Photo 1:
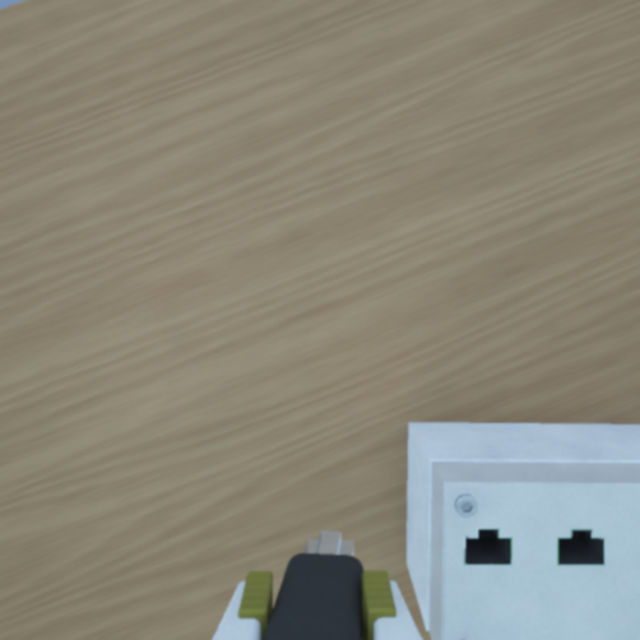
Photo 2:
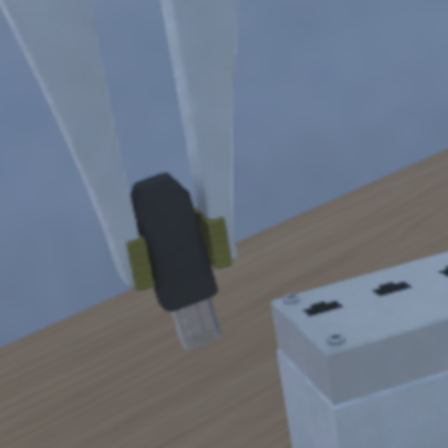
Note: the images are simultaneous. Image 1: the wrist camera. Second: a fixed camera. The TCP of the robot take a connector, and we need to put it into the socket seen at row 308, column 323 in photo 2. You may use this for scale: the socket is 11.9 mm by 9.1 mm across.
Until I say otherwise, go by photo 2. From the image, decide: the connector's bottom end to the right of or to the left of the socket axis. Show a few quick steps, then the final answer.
Leading end at (202, 341), socket at (323, 308)
Gap along the axis ≈ 0.8 mm
Pushed straight in, it lands at (202, 343)
Its miss has a component of 124.6 px to the left
Scale that way ≈ 3.23 px/mm
Offset = 124.6 / 3.23 = 38.6 mm
So: Left
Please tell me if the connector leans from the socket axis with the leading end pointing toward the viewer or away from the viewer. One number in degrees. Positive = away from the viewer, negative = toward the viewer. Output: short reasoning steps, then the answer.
If it were straight, the connector would be seen about 66° from end-on
It's seen about 65° from end-on
Its back end leans 66 - 65 = 1° toward the viewer, so its leading end points away from the viewer
So: +1
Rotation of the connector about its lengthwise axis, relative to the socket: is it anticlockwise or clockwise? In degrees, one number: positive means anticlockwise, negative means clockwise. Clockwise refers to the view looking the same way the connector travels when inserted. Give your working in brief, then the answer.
Across its leading end, its midline runs from (184, 348) to (219, 334)
Matched to the socket, that would run from (184, 348) to (219, 334)
So it's rolled about 0°
So: 0
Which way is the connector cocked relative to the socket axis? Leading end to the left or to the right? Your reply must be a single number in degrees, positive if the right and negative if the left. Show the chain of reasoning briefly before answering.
Leading end at (202, 341)
50 mm back along its center line: (155, 190)
If it were straight, that would be at (172, 186)
The difference has a component of 17.7 px to the left
At about 3.46 px/mm, that's 17.7 / 3.46 = 5.1 mm
Its back end leans asin(5.1 / 50) = 6° that way, so its leading end points to the right
So: +6
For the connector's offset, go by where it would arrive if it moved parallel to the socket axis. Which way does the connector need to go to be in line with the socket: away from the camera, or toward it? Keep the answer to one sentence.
It needs to go away from the camera.
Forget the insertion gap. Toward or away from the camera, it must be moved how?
Away from the camera
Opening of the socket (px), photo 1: (488, 551)
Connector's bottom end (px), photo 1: (331, 552)
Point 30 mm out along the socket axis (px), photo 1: (528, 619)
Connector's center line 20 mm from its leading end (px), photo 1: (323, 594)
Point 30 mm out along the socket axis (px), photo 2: (310, 219)
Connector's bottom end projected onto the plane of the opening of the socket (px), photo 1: (330, 551)
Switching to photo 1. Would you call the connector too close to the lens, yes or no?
Yes
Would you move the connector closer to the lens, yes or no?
No
